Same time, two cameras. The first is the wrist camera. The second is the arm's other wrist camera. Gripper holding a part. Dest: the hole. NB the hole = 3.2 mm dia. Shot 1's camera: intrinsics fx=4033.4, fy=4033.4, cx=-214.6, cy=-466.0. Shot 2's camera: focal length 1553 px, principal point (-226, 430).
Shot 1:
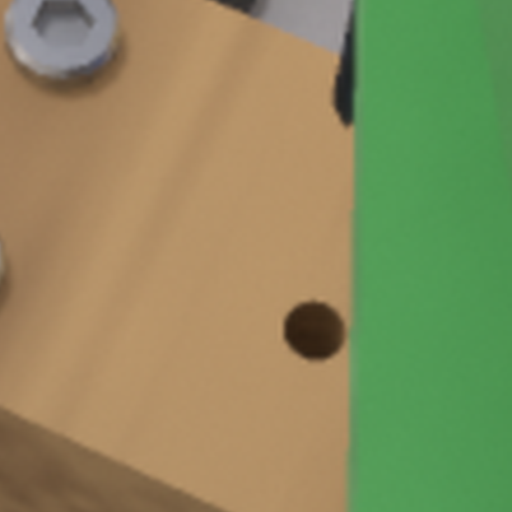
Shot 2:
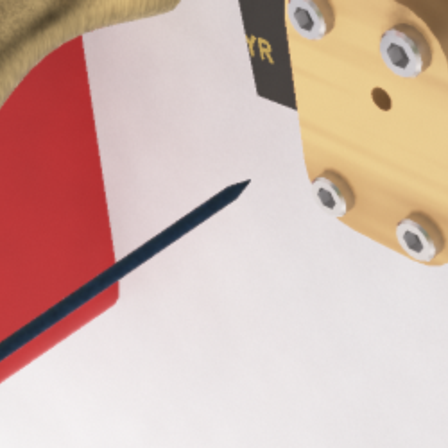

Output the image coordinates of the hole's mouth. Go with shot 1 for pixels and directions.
(314, 330)
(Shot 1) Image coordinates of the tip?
(345, 125)
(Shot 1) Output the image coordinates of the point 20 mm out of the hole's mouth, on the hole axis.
(354, 162)
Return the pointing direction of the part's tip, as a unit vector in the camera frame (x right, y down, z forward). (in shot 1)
[0.02, 0.55, 0.83]
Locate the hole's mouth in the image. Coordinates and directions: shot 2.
(381, 99)
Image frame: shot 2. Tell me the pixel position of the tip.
(250, 180)
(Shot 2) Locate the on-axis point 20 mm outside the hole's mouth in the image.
(250, 188)
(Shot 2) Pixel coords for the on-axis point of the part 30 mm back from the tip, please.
(48, 318)
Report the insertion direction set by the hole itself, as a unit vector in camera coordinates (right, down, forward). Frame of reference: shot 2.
[0.82, -0.55, 0.16]
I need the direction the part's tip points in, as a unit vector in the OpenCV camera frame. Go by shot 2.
[0.82, -0.55, 0.16]
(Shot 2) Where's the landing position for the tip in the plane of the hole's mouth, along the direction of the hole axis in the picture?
(366, 100)
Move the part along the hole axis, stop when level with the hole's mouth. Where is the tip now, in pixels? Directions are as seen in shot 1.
(310, 277)
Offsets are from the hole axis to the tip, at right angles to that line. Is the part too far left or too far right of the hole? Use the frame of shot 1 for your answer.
left
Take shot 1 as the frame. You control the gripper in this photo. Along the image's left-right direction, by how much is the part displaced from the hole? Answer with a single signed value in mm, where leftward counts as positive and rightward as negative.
+0.8 mm
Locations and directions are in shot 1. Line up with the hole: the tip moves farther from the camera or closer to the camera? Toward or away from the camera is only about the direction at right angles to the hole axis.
Closer
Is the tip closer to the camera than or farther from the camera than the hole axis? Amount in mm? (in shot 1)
Farther, 2.7 mm
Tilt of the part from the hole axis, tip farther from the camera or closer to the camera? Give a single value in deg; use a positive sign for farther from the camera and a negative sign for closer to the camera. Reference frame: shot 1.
0
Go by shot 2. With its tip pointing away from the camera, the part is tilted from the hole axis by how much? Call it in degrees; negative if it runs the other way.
0
